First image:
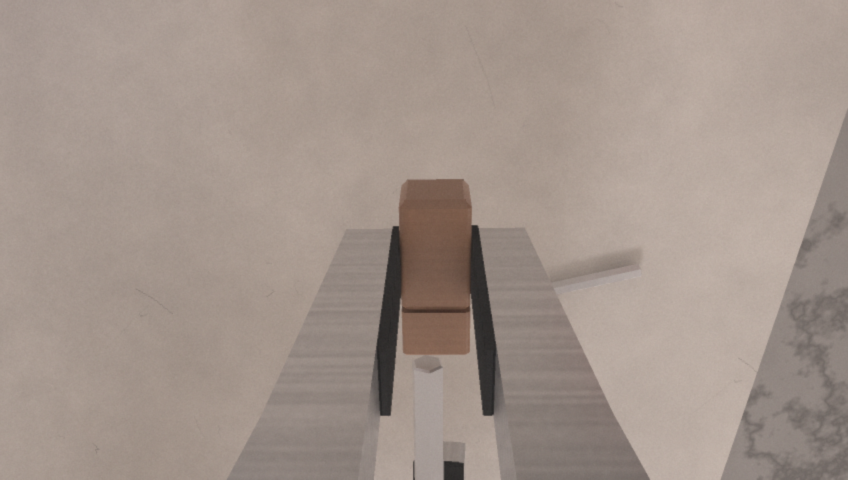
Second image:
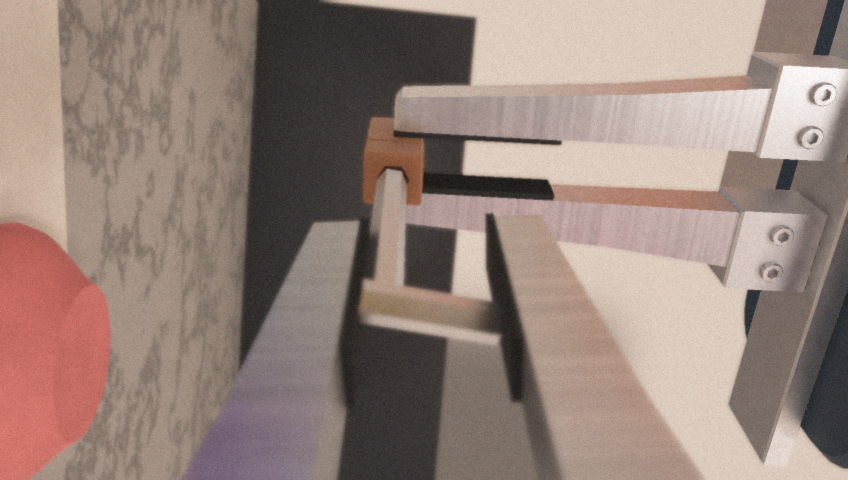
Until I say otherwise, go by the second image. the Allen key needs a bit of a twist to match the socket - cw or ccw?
ccw

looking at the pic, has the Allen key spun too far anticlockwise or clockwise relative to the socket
clockwise

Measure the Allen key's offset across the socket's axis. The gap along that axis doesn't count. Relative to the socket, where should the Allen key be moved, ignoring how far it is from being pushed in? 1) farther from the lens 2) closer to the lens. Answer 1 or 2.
1
